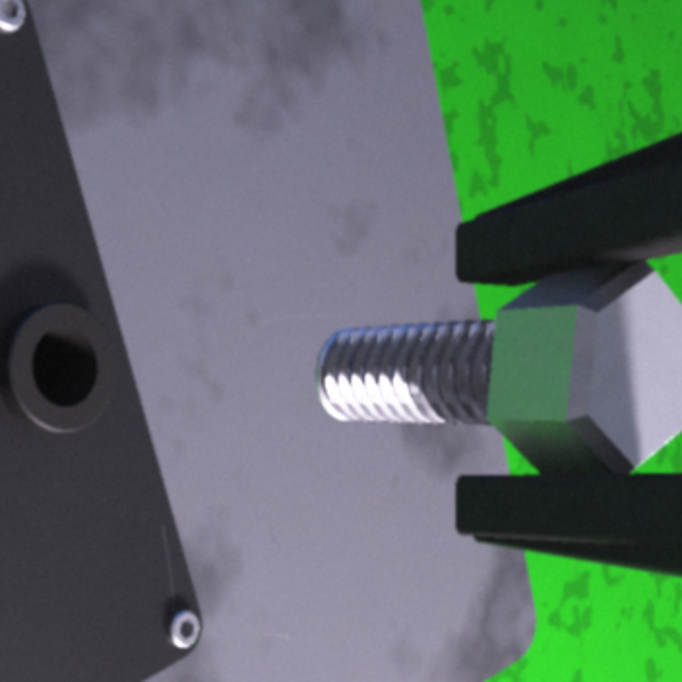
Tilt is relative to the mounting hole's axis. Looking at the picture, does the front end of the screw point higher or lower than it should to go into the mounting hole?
higher

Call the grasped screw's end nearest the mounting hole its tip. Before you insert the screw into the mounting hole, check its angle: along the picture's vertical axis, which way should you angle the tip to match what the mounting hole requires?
Down

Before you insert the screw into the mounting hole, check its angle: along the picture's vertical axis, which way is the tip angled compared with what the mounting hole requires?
Up

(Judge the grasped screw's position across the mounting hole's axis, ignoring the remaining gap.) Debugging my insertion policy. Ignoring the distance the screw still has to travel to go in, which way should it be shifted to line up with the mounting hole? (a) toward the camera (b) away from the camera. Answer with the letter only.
a

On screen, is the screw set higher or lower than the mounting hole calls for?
lower

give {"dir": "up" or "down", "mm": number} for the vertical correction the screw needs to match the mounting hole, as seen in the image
{"dir": "up", "mm": 5.3}

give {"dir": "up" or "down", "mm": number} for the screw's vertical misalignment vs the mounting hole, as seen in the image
{"dir": "down", "mm": 5.3}

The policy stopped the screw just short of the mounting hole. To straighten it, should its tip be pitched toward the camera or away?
Its tip should be pitched toward the camera.

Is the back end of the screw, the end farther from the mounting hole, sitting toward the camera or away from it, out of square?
Toward the camera

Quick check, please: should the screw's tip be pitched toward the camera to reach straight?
Yes
